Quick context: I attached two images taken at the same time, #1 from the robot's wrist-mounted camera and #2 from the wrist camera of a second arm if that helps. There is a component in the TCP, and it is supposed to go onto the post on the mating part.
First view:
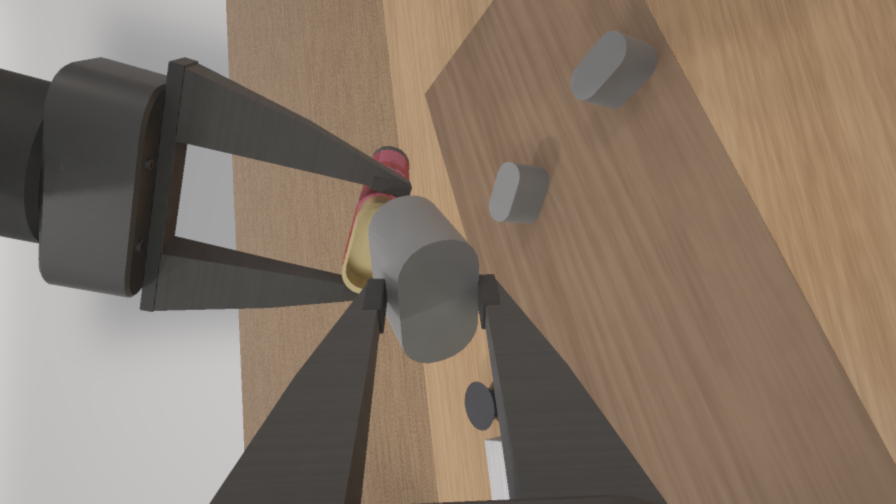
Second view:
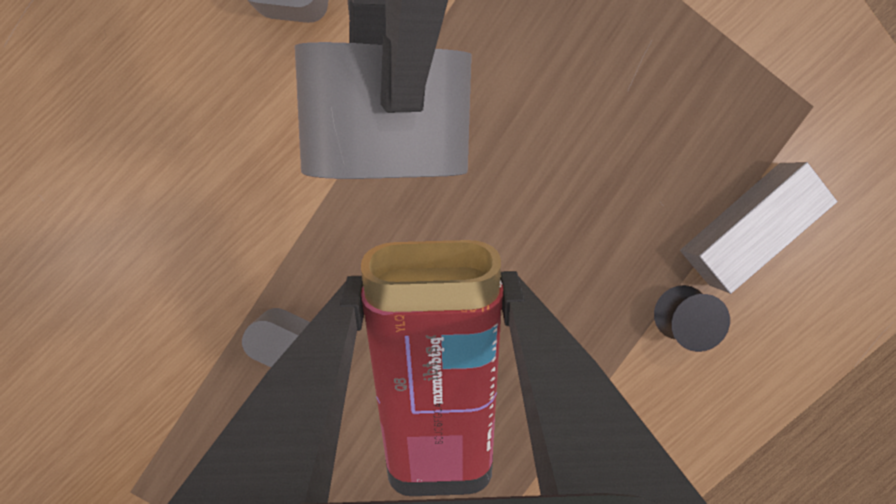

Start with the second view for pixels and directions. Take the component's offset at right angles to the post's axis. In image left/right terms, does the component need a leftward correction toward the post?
No
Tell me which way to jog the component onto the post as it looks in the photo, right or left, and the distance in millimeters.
Right, 11.9 millimeters
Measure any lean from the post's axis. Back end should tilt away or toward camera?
toward
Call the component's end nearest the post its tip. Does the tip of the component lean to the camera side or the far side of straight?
It leans to the camera side, by 21°.
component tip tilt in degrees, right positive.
-4
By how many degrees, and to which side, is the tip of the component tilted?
4° to the left
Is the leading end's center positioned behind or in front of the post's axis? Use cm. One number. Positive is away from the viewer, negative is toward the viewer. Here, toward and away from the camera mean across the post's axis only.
1.24
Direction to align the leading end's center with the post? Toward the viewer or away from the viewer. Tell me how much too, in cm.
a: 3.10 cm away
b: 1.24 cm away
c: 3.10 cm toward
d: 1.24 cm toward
d
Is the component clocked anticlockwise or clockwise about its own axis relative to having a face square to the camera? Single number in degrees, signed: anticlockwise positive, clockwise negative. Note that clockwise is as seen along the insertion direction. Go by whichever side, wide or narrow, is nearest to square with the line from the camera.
16
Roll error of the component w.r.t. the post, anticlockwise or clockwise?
anticlockwise
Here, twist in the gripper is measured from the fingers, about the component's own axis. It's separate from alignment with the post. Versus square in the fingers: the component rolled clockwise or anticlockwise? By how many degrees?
1 degree clockwise
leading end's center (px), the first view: (406, 254)
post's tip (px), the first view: (373, 250)
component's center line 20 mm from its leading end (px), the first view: (424, 282)
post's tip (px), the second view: (431, 261)
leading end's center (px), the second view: (386, 171)
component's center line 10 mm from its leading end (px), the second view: (386, 138)
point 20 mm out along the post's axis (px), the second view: (428, 207)
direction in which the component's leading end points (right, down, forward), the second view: [-0.02, 0.96, 0.26]
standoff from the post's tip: 2.62 cm
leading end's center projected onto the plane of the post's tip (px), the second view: (393, 241)
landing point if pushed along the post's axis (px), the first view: (406, 231)
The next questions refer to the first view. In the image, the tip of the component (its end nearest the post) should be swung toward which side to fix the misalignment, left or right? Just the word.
right
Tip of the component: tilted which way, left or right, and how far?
20° to the left
